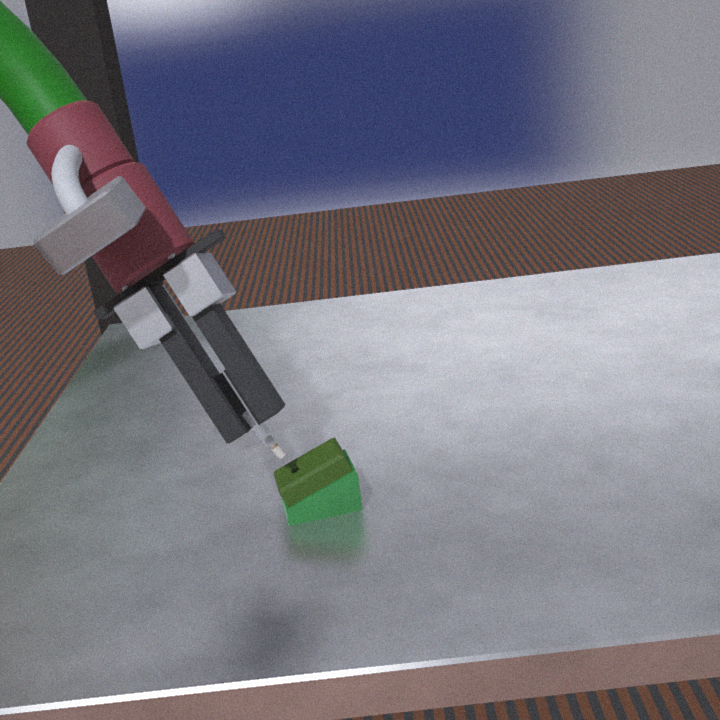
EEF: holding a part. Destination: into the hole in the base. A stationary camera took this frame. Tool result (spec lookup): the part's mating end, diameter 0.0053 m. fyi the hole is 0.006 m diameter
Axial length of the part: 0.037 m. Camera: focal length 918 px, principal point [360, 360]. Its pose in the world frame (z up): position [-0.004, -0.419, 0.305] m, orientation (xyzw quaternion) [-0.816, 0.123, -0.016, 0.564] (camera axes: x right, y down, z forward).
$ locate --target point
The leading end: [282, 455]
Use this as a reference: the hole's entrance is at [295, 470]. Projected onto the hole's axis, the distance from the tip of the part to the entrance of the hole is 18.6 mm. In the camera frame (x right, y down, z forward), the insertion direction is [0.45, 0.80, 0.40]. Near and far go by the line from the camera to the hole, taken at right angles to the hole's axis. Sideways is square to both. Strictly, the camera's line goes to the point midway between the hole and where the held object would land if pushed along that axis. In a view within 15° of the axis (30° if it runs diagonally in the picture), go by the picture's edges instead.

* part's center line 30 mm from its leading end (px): [254, 420]
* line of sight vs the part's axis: 66°
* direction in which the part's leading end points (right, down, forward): [0.54, 0.75, 0.38]
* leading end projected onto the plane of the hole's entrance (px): [296, 478]

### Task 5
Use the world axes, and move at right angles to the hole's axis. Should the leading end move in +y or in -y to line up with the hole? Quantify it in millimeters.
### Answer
+y, 10.3 mm

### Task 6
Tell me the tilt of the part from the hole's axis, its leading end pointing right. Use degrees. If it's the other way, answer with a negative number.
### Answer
6

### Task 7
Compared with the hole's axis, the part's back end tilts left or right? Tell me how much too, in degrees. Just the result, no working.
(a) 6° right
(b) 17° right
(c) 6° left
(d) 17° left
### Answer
c

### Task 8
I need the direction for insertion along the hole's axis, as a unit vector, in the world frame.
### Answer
[0.35, 0.00, -0.94]

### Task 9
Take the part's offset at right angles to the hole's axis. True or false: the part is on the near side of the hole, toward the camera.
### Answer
True

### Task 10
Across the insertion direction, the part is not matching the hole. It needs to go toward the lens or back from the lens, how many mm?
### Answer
Back from the lens, 10.1 mm.

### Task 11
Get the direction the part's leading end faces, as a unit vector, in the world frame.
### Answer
[0.45, -0.02, -0.89]
